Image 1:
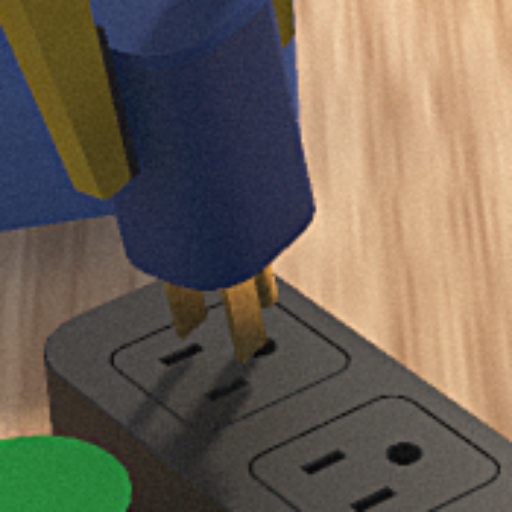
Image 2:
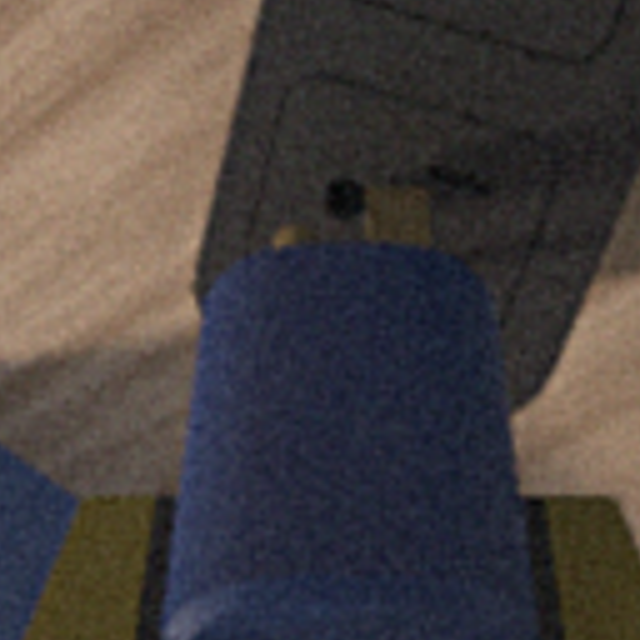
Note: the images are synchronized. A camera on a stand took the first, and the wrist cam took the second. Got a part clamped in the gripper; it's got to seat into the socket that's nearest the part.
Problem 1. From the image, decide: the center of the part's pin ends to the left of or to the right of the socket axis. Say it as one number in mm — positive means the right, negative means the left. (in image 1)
+2
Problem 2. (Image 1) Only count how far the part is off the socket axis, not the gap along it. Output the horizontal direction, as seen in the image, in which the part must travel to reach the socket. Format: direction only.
left
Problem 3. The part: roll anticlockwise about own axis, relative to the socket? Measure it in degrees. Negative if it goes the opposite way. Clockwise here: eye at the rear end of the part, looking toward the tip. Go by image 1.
+14
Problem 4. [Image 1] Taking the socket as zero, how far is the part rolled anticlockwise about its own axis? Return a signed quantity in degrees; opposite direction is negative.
+14
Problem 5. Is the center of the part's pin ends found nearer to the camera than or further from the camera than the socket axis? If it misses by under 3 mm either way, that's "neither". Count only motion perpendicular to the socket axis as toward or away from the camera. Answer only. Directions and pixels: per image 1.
Further
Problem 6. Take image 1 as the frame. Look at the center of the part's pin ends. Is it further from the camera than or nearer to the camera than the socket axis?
Further
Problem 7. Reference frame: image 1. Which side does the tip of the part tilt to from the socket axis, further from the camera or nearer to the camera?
Further
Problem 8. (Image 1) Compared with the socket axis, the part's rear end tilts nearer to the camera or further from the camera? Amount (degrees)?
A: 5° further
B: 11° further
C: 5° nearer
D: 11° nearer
C
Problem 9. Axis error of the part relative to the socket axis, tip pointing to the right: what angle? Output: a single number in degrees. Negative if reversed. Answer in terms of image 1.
+7
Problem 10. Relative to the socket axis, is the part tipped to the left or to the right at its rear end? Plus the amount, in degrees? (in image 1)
7° left
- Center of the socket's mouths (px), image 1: (229, 359)
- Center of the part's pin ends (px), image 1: (242, 322)
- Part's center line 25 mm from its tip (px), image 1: (215, 203)
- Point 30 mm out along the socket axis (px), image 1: (219, 206)
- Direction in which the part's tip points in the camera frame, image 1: [0.13, 0.77, 0.62]
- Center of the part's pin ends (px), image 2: (349, 239)
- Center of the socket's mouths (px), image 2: (398, 215)
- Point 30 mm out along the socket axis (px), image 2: (360, 373)
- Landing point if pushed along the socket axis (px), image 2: (355, 219)
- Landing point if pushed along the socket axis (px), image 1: (243, 344)
